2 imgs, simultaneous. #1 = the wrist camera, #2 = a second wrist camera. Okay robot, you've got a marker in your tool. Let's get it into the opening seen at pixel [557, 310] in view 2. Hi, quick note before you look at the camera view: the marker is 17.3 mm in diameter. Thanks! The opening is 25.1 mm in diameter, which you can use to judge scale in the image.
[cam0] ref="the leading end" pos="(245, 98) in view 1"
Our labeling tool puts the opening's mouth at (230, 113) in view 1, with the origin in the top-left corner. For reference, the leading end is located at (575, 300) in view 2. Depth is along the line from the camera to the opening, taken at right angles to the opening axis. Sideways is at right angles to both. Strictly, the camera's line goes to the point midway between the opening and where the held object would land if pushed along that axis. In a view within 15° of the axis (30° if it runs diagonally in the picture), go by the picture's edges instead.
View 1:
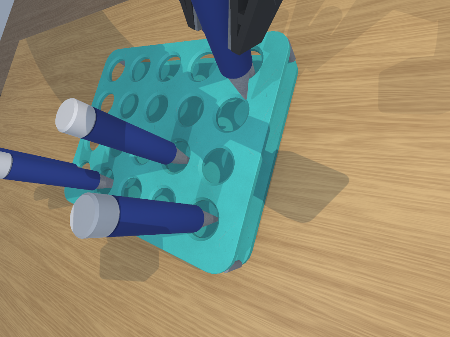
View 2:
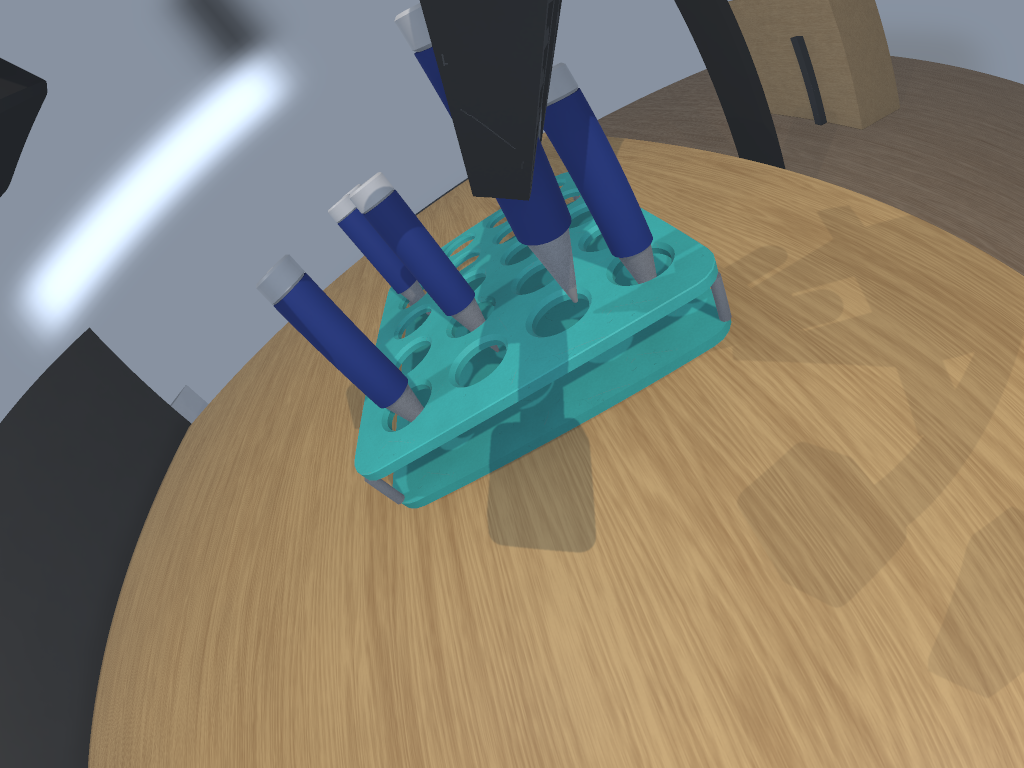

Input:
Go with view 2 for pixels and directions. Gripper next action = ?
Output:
Swing the marker's tail end 5 deg to the left and 14 deg further from the camera, pivoting on its leading end. Shift the marker 7.5 mm to the left and 13.6 mm further from the camera. Then guide it straight in.
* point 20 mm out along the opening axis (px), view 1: (215, 99)
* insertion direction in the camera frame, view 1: [0.47, 0.20, 0.86]
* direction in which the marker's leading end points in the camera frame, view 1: [0.24, 0.24, 0.94]
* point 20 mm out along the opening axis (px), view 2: (532, 271)
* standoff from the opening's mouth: 8.0 mm
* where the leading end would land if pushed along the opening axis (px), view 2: (585, 317)
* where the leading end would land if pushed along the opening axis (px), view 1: (250, 103)
